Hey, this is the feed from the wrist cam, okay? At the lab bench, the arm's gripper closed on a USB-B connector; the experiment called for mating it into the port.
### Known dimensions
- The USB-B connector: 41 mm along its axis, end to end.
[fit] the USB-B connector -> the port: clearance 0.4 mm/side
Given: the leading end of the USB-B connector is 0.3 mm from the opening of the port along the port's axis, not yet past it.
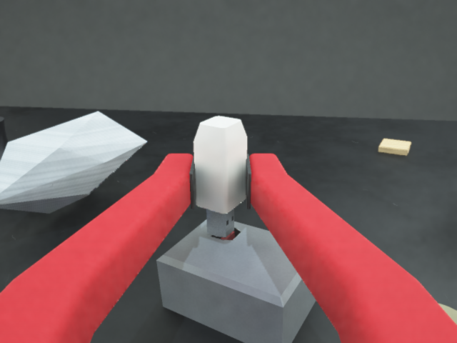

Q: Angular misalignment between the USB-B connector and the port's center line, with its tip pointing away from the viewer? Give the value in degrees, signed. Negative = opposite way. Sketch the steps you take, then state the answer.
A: Tip at (221, 231)
30 mm back along its center line: (220, 154)
If it were straight, that would be at (217, 154)
The difference has a component of 0.4 px away from the viewer
At about 1.09 px/mm, that's 0.4 / 1.09 = 0.4 mm
Its upper end leans asin(0.4 / 30) = 1° that way, so its tip points toward the viewer
Answer: -1
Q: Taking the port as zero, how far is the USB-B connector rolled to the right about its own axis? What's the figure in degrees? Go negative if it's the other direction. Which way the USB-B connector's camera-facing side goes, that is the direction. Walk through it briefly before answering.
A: Across its tip, its midline runs from (213, 228) to (230, 234)
Matched to the port, that would run from (213, 228) to (230, 234)
So it's rolled about 0°
Answer: 0
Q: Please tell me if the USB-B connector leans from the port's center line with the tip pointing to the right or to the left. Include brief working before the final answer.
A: Tip at (221, 231)
30 mm back along its center line: (220, 154)
If it were straight, that would be at (217, 154)
The difference has a component of 3.9 px to the right
At about 2.99 px/mm, that's 3.9 / 2.99 = 1.3 mm
Its upper end leans asin(1.3 / 30) = 2° that way, so its tip points to the left
Answer: Left
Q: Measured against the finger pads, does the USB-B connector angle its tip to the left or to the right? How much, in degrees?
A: 0 degrees
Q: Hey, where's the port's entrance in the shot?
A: (227, 233)
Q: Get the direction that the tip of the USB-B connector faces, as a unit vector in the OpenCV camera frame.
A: [0.00, 0.92, 0.39]
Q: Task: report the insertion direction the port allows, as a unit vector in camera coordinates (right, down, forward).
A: [0.04, 0.91, 0.40]
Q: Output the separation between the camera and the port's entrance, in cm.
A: 14.7 cm
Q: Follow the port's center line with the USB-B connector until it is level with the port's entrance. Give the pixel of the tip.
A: (221, 232)
